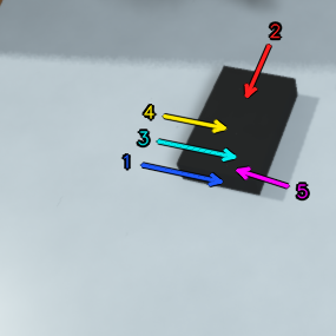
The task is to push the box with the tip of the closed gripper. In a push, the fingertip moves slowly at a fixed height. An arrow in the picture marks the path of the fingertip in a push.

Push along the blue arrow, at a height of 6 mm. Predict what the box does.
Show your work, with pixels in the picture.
The push goes from (143, 165) to (220, 181).
In the picture, it goes mostly right.
The center of mass is at (240, 127).
The push's line passes below the center of mass.
Pushing right, below the center of mass, turns it counterclockwise.
Answer: It slides, and turns counterclockwise by about 25° (seen from above).
